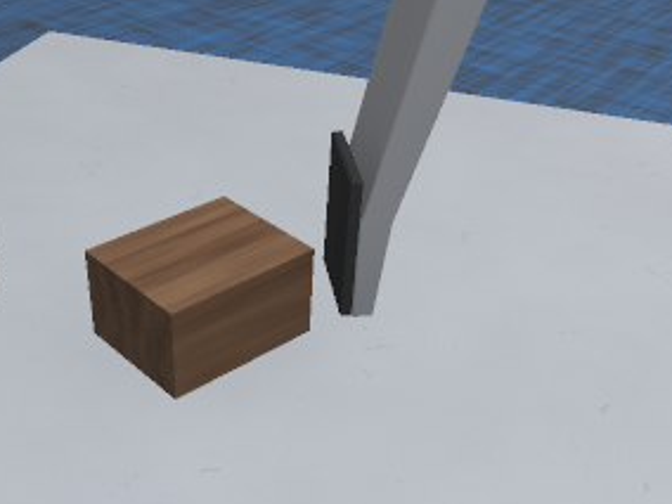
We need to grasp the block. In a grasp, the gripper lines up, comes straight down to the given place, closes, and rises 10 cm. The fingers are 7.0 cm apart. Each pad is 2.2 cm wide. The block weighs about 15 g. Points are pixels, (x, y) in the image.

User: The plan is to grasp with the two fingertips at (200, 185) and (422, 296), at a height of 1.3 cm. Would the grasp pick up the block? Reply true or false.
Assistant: false
